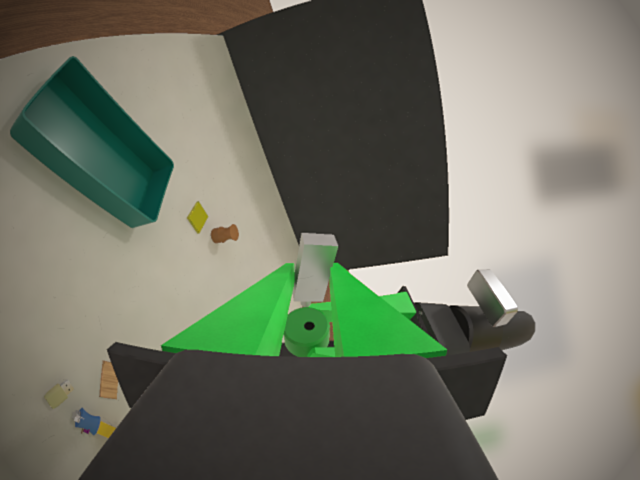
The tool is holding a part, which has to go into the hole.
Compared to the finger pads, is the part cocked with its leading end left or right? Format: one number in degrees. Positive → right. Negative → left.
-11
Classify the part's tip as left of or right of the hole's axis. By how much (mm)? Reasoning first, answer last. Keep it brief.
Leading end at [305, 303], hole at [309, 325]
Gap along the axis ≈ 28.9 mm
Pushed straight in, it lands at [306, 326]
Its miss has a component of 2.5 px left
Scale that way ≈ 1.31 px/mm
Offset = 2.5 / 1.31 = 1.9 mm
So: left, 1.9 mm
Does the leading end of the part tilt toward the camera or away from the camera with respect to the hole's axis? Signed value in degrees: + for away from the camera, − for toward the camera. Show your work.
Leading end at [305, 303]
50 mm back along its center line: [318, 244]
If it were straight, that would be at [302, 249]
The difference has a component of 5.7 px away from the camera
At about 1.14 px/mm, that's 5.7 / 1.14 = 5.0 mm
Its rear end leans asin(5.0 / 50) = 6° that way, so its leading end points toward the camera
So: -6
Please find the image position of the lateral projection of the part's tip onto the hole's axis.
[308, 303]
